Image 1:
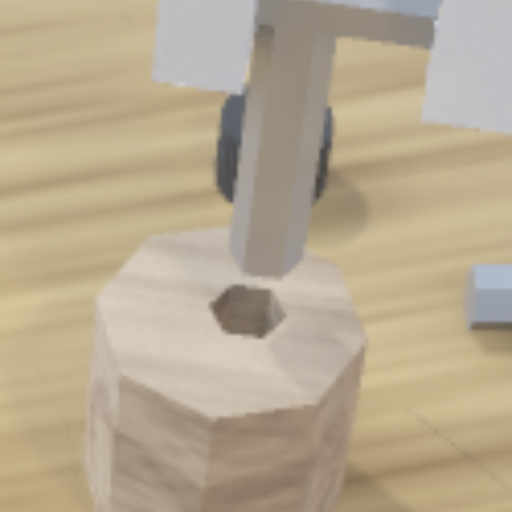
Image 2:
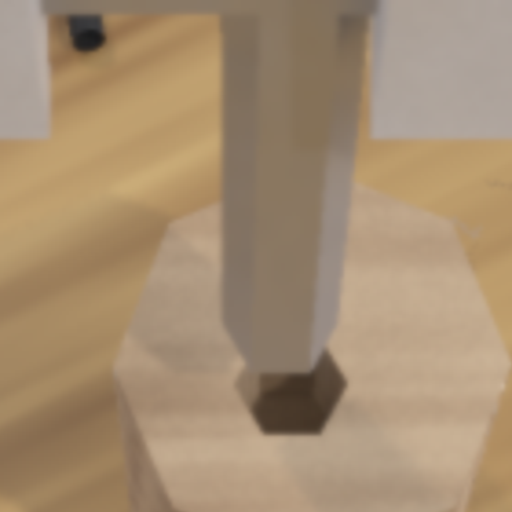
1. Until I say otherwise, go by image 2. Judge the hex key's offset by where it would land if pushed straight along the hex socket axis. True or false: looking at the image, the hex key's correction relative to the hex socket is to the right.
True
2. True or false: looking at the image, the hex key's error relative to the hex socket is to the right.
False
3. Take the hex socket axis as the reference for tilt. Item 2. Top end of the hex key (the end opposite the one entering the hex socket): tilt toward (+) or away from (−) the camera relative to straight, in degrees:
-2.6°
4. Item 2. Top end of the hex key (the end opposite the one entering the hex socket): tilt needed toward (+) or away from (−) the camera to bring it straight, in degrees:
2.6°
